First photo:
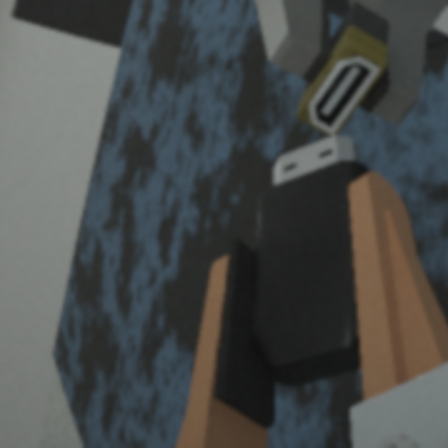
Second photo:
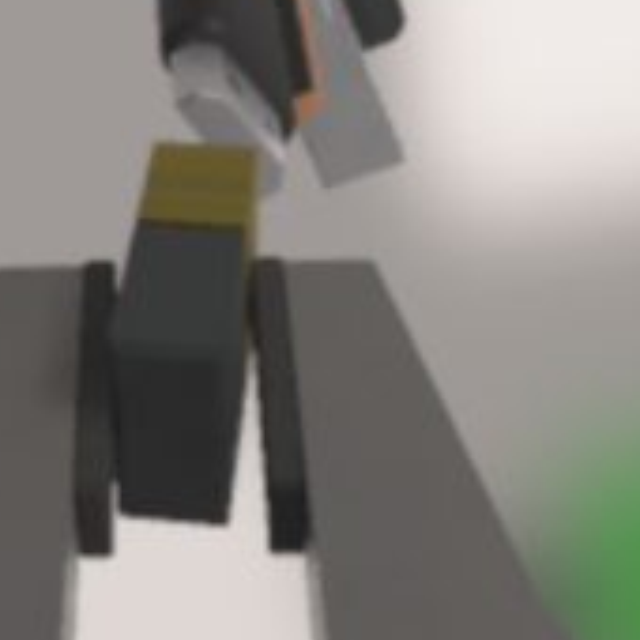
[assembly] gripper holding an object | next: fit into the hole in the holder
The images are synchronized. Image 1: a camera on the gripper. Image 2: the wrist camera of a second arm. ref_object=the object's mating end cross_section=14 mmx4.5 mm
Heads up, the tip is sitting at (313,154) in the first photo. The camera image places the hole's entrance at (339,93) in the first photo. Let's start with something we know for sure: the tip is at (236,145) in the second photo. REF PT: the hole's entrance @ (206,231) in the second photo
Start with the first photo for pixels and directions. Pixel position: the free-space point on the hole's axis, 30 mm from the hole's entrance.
(320,182)
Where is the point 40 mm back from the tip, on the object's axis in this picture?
(319,344)
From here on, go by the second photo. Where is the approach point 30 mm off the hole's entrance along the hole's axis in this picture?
(241,39)
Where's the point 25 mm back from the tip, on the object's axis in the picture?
(218,9)
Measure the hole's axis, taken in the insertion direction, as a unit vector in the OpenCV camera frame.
[-0.16, 0.55, -0.82]
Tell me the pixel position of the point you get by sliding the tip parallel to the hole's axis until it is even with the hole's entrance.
(216,266)
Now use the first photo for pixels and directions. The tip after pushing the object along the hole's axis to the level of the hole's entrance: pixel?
(325,106)
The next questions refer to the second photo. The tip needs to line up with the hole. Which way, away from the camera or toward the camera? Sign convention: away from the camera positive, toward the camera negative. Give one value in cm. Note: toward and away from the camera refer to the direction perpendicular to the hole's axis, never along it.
-0.36
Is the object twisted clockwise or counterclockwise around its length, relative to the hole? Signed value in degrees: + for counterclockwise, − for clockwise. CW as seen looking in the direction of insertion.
-33
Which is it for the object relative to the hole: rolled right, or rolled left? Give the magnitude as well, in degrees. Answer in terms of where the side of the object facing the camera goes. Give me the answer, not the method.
left, 33°
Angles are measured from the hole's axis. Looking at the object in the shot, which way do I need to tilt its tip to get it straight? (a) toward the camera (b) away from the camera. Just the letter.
b
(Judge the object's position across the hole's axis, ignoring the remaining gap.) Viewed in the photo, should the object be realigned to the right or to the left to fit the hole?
Left
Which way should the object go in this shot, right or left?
It should go left.
